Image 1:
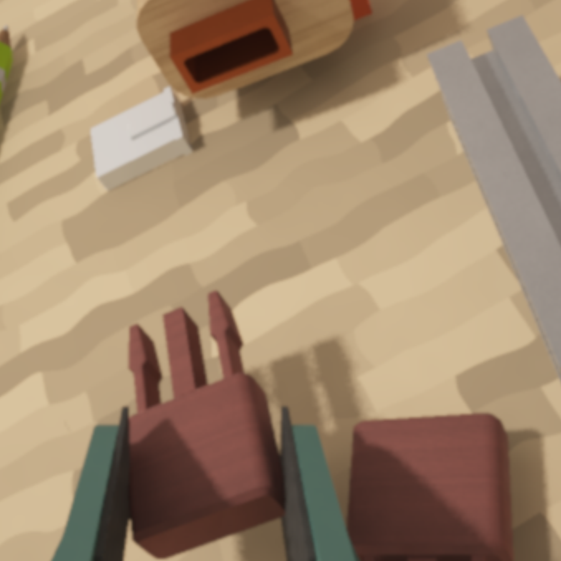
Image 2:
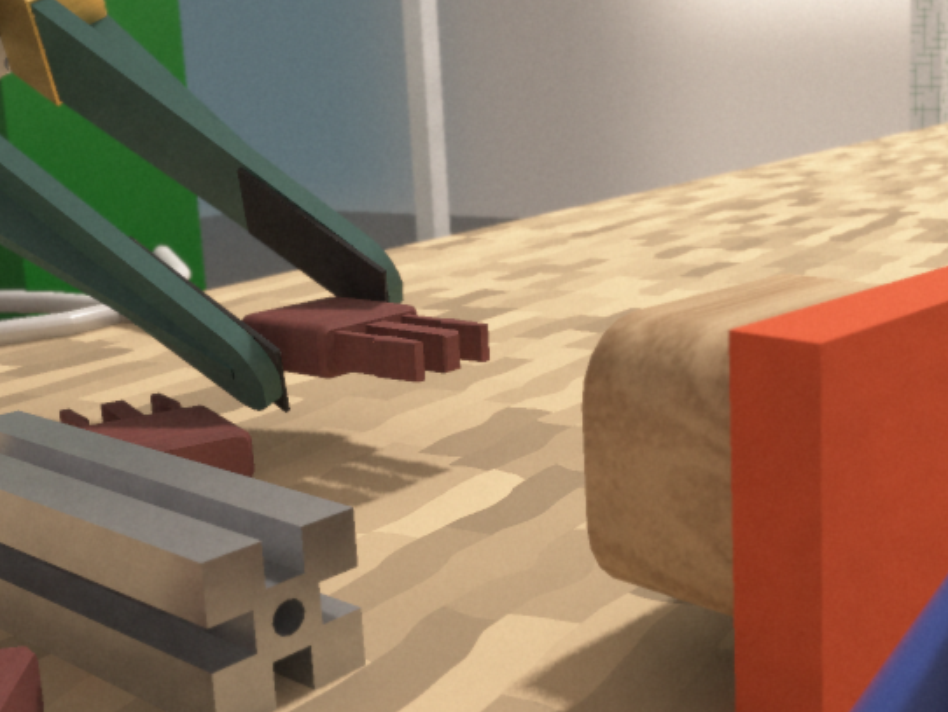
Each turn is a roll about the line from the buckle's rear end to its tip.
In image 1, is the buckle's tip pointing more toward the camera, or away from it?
Away

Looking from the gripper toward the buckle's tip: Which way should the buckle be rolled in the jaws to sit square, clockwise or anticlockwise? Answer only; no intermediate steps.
Clockwise

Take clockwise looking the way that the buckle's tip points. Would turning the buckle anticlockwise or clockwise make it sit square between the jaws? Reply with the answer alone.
Clockwise
